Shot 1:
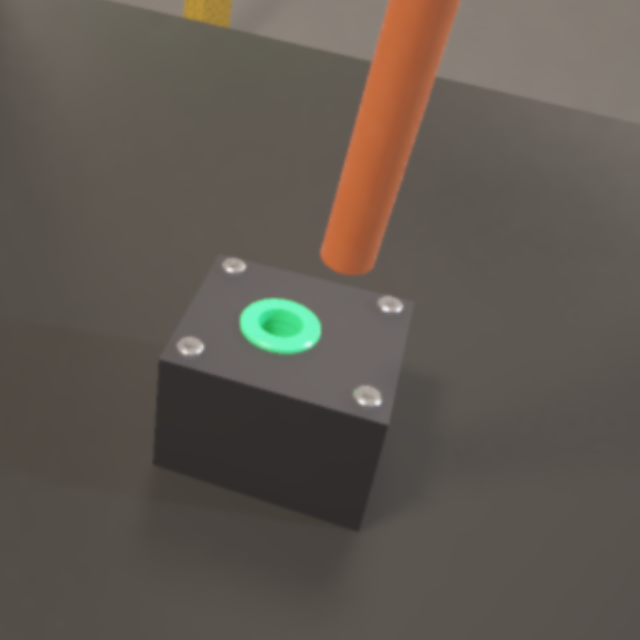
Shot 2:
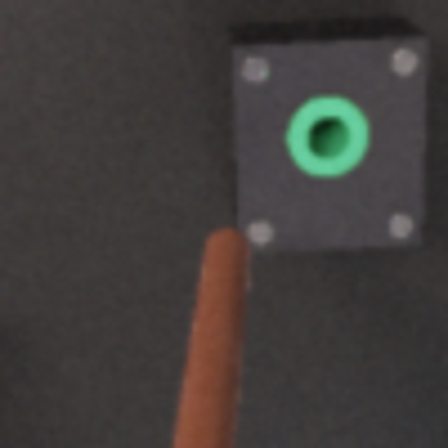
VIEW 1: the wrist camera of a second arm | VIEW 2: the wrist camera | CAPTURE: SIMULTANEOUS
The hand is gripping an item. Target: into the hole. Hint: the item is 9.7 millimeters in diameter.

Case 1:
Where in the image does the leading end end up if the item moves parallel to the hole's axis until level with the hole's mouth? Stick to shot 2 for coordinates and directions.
(222, 198)

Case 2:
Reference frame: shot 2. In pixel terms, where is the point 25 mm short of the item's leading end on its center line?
(222, 299)

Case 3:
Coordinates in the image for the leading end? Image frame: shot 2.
(228, 249)

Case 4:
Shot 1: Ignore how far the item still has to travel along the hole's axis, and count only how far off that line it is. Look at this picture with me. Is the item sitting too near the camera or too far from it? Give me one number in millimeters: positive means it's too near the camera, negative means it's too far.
+27.6 mm

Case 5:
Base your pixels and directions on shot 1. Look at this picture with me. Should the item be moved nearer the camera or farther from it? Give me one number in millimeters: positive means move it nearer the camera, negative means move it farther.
-27.6 mm

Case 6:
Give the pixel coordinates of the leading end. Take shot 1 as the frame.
(347, 257)

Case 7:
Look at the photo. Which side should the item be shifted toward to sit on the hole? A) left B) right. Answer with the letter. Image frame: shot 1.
A

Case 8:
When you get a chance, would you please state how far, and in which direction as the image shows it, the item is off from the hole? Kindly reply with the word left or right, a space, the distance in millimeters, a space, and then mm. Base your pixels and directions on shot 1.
right 10.9 mm

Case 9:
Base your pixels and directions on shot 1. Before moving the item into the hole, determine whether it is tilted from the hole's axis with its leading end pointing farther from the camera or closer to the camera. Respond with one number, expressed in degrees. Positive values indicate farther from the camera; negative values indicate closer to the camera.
5

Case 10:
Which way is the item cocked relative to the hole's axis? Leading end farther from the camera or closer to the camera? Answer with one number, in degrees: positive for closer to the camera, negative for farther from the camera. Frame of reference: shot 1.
-5

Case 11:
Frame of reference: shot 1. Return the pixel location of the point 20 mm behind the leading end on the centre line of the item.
(374, 167)

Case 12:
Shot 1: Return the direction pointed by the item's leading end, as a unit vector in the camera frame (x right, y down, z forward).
[-0.08, 0.76, 0.64]

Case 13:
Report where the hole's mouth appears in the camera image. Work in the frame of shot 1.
(280, 322)

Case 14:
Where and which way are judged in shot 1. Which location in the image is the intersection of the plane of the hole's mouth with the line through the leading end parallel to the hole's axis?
(315, 412)

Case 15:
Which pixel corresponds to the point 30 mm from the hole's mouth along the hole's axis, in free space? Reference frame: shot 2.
(343, 170)

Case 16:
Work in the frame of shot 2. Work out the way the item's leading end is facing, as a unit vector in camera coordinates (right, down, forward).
[0.08, -0.47, 0.88]

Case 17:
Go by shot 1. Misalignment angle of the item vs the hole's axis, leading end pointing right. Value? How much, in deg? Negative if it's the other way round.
-4

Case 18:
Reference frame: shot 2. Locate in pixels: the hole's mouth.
(328, 137)

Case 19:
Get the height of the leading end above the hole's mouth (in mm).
39.5

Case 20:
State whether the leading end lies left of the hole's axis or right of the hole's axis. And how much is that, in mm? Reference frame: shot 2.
28.8 mm left

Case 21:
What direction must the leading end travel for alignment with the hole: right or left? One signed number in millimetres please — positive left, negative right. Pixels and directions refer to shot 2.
-28.8

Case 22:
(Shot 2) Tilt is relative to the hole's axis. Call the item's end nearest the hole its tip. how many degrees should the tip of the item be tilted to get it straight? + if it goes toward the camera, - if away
-3°
